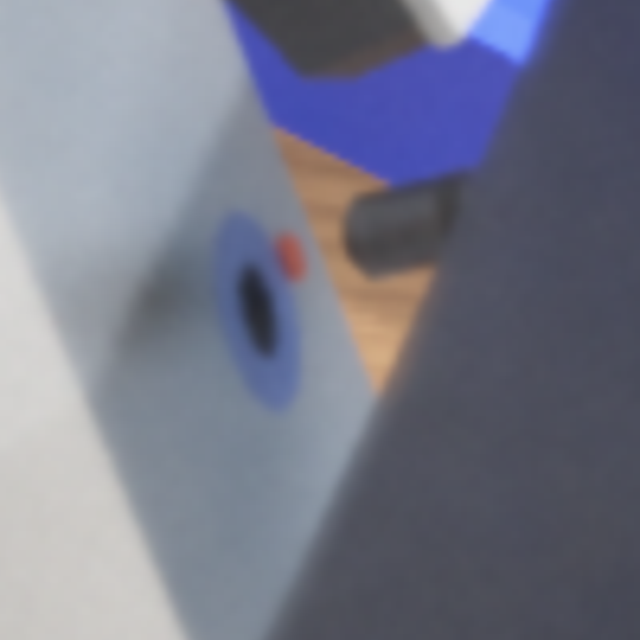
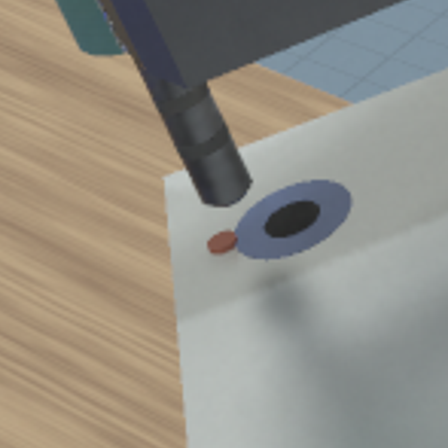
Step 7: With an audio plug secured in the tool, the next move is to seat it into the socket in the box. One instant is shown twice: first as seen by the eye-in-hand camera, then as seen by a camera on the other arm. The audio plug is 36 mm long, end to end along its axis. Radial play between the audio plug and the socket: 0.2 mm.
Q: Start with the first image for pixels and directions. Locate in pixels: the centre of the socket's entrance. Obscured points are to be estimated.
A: (257, 311)
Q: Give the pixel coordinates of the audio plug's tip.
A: (354, 240)
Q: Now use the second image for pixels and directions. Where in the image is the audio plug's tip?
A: (229, 196)
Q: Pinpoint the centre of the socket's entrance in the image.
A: (292, 219)
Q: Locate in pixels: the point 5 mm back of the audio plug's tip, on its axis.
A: (199, 132)
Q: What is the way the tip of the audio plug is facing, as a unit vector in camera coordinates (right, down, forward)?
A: [0.44, 0.84, 0.32]
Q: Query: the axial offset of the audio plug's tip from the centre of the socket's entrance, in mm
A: 3.7 mm
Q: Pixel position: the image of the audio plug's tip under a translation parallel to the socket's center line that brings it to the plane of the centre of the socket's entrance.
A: (252, 241)
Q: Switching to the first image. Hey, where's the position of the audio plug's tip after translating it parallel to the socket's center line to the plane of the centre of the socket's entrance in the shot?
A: (268, 263)
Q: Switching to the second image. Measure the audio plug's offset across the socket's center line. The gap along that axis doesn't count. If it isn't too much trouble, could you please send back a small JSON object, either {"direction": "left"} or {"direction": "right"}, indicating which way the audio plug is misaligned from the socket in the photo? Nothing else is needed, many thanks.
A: {"direction": "left"}
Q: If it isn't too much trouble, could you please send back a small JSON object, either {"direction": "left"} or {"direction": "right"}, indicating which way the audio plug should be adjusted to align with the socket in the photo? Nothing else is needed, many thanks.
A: {"direction": "right"}
